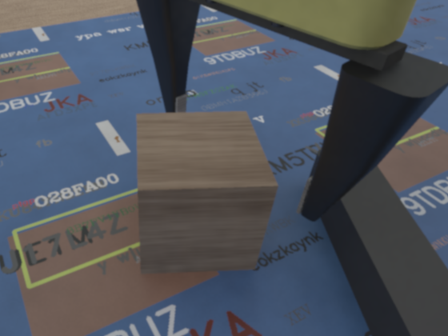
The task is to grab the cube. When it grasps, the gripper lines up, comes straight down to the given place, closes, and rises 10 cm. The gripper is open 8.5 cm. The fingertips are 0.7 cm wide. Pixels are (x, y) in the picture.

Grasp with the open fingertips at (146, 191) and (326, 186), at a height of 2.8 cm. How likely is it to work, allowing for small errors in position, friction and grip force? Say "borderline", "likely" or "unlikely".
unlikely
